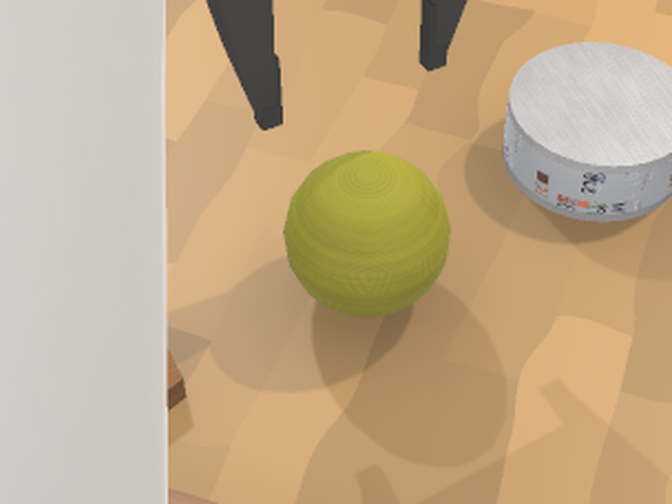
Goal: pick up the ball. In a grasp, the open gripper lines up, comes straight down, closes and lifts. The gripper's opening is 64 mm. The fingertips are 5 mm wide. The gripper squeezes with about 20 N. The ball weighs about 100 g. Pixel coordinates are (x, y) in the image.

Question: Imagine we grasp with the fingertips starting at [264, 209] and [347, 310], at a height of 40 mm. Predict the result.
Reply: A finger catches its edge, and pushes it aside.
